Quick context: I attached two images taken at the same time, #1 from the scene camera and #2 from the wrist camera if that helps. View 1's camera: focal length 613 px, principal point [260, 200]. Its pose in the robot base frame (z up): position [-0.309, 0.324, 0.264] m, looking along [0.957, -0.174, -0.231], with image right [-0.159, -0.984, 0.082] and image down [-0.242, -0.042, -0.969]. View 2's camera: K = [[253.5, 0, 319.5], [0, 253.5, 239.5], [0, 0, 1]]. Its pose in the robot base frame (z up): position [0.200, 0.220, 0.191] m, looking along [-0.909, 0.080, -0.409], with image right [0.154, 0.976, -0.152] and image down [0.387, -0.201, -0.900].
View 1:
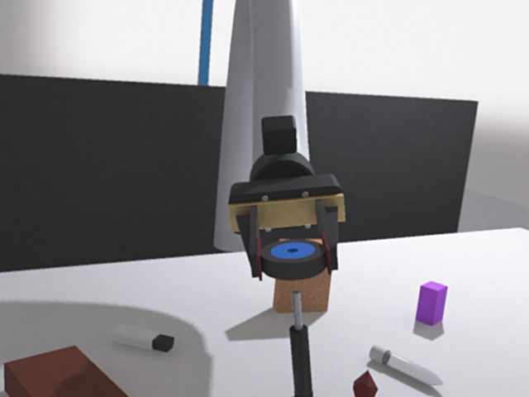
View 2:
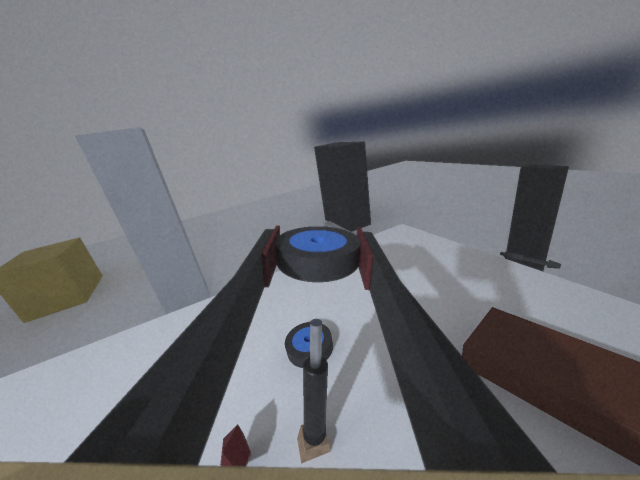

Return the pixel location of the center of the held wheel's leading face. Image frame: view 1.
[293, 268]

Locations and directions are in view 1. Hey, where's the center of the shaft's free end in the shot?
[295, 292]

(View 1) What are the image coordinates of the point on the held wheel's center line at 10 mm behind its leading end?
[293, 254]

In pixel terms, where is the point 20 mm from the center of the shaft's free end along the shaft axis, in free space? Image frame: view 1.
[293, 266]

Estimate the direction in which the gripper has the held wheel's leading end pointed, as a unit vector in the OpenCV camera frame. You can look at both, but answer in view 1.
[0.07, 0.96, 0.28]

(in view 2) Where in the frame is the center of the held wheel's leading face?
[318, 261]

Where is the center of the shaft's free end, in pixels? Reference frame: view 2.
[316, 322]

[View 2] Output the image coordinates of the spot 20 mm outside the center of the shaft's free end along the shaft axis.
[316, 289]

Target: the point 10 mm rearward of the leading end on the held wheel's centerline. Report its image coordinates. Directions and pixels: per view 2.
[318, 244]

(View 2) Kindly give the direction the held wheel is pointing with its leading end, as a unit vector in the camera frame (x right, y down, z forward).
[0.00, 0.93, 0.37]

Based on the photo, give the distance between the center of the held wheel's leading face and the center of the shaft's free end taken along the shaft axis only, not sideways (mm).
26.2 mm

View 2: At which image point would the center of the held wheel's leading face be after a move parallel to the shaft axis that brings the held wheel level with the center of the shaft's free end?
[317, 301]

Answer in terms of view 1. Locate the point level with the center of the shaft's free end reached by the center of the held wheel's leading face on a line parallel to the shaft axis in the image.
[296, 302]

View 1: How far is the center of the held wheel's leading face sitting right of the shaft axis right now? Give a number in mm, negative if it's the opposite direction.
0.1

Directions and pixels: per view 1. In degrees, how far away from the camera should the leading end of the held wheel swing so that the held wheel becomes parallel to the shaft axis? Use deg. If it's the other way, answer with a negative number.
0

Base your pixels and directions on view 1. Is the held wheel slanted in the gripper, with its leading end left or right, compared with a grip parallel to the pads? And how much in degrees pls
left, 1°

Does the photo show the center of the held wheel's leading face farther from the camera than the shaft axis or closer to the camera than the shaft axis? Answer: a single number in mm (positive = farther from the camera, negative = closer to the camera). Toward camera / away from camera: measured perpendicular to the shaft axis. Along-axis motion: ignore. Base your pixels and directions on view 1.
-17.9

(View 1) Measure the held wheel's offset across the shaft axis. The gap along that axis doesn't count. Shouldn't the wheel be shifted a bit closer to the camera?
No
